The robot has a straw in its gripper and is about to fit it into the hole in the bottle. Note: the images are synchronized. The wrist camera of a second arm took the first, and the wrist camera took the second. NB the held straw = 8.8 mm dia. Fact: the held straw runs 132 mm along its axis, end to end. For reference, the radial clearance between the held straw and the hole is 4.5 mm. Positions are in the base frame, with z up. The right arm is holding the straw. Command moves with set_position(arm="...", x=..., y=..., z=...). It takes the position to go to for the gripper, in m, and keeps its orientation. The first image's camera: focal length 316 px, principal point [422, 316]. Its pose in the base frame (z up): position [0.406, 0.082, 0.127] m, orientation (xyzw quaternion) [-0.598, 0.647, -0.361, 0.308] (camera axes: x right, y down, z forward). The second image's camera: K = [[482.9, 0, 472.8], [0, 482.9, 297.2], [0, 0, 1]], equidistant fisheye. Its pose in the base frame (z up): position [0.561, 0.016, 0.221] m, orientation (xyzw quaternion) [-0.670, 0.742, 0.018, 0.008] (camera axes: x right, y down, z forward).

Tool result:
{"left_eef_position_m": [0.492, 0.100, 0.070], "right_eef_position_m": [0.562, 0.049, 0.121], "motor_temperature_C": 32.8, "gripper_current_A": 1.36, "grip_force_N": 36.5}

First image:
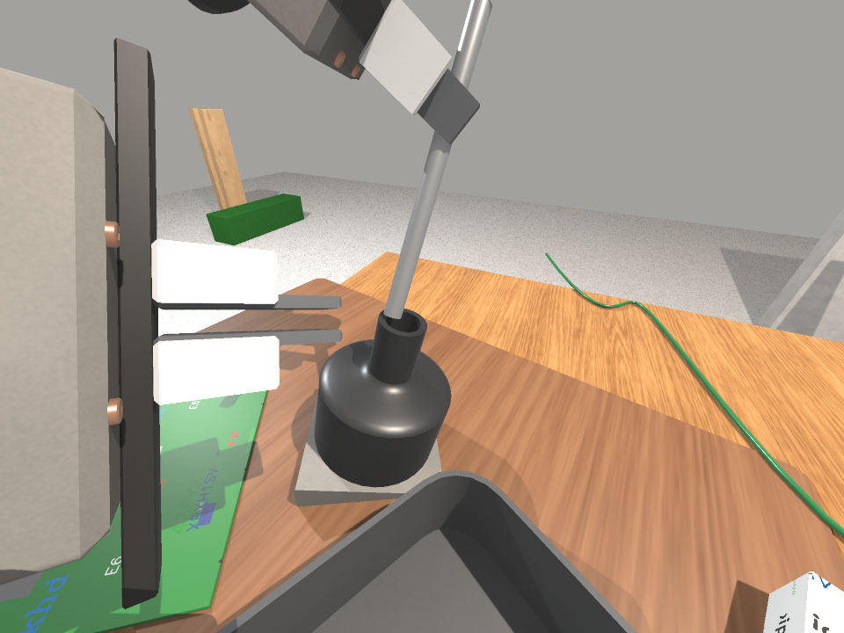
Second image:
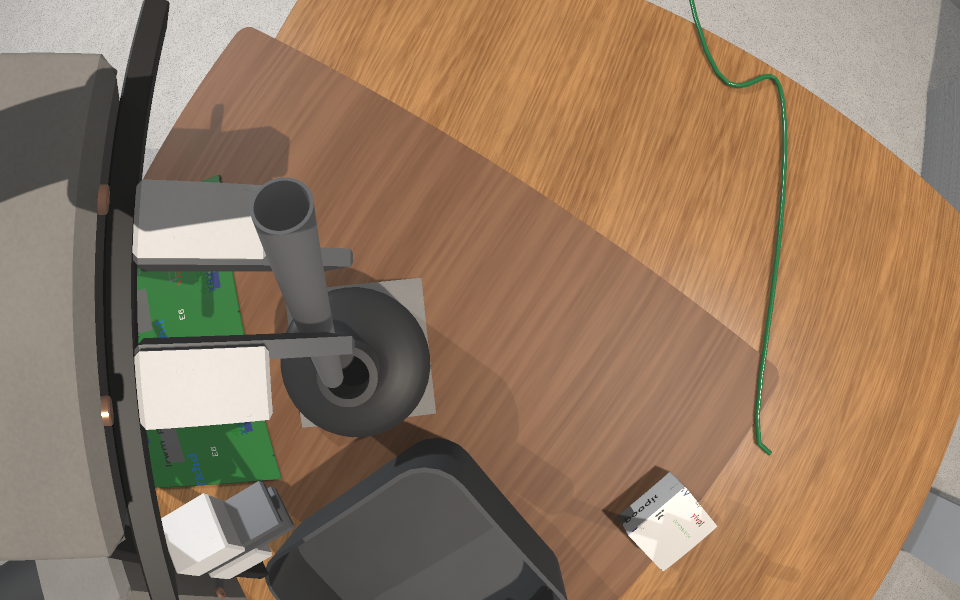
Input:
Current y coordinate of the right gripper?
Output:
0.049 m
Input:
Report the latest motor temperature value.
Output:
32.8 C
